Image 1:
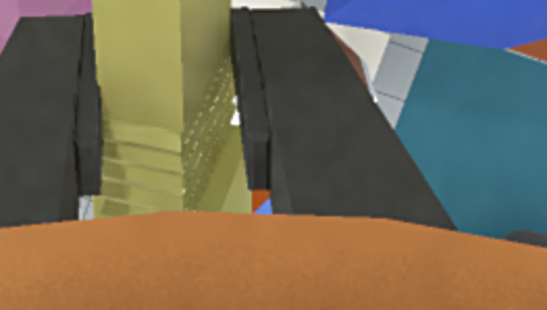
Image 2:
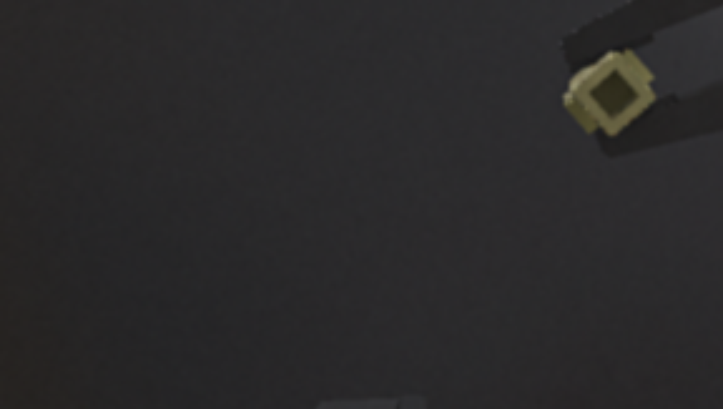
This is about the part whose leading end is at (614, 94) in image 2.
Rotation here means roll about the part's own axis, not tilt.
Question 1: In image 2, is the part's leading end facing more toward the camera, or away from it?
Toward
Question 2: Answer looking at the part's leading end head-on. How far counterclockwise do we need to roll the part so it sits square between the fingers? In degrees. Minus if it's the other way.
-19
